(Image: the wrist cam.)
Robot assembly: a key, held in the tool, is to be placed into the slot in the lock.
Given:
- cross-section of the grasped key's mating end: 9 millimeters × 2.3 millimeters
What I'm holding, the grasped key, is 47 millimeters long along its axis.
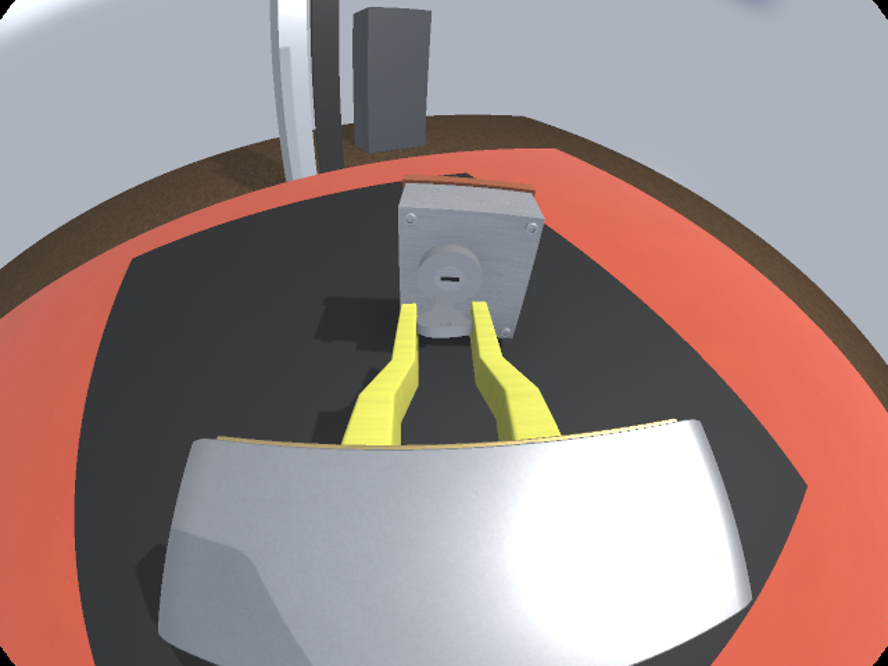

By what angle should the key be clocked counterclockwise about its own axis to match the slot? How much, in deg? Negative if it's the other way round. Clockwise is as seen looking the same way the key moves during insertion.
-4.3
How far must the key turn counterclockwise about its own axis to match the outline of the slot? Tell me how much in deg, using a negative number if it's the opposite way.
-4.3
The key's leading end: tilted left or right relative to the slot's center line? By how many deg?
4.4 degrees left
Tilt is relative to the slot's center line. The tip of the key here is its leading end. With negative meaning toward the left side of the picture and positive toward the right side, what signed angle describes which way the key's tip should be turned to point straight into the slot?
+4.4°
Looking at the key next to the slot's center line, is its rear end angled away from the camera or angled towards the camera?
towards
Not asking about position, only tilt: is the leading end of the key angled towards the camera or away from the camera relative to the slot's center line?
away
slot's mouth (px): (449, 279)
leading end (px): (438, 295)
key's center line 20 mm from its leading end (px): (441, 308)
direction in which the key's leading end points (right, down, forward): [-0.07, -0.36, 0.93]
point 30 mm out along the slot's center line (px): (449, 322)
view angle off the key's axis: 14.9 degrees
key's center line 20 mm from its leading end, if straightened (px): (437, 327)
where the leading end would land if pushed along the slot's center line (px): (439, 279)
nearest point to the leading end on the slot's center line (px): (449, 295)
